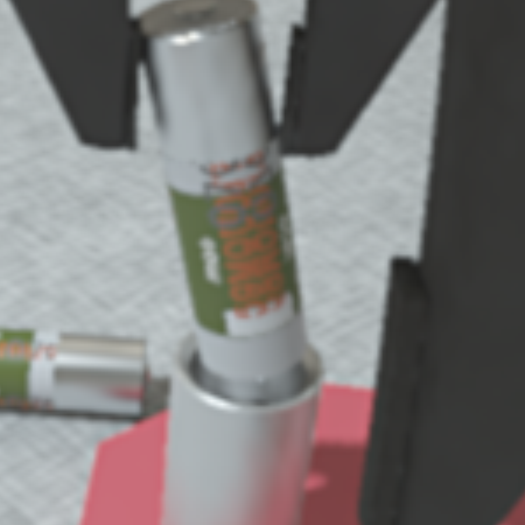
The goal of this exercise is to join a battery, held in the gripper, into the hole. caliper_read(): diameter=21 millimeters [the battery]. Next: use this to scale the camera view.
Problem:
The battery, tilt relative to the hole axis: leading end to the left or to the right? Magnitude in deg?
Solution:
13° right

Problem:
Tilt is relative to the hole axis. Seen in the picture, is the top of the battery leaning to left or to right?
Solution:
left

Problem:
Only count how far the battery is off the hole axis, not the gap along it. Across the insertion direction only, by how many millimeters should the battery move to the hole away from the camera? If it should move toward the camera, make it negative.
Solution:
+3 mm

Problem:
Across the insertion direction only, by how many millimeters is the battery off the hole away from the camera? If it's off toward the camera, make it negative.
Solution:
-3 mm

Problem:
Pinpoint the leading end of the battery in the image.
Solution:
[254, 348]

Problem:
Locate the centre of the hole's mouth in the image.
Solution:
[249, 361]

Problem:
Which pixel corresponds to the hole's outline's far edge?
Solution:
[253, 327]

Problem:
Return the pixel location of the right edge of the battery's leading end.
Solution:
[307, 345]

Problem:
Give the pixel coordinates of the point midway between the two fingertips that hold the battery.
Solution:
[207, 147]

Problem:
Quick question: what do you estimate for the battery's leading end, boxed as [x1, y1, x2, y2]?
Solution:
[201, 316, 308, 381]

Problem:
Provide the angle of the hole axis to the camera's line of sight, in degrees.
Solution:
54

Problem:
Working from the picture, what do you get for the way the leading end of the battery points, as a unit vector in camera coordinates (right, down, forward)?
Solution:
[0.21, 0.70, 0.68]

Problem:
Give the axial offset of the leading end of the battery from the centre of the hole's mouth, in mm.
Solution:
5

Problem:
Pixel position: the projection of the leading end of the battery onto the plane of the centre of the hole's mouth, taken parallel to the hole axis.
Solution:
[251, 369]

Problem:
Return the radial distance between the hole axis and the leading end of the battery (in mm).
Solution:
3
